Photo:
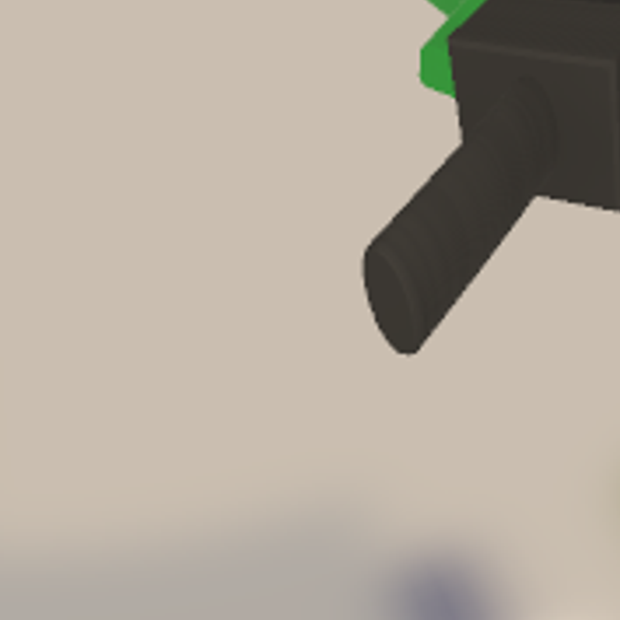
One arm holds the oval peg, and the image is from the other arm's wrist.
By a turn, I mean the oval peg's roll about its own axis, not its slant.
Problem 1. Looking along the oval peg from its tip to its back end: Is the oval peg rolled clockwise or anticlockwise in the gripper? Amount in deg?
12 degrees anticlockwise
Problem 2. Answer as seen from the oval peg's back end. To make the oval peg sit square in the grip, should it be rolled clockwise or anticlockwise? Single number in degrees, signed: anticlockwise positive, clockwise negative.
+12
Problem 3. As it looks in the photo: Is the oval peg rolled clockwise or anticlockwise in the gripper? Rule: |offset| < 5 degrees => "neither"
Anticlockwise
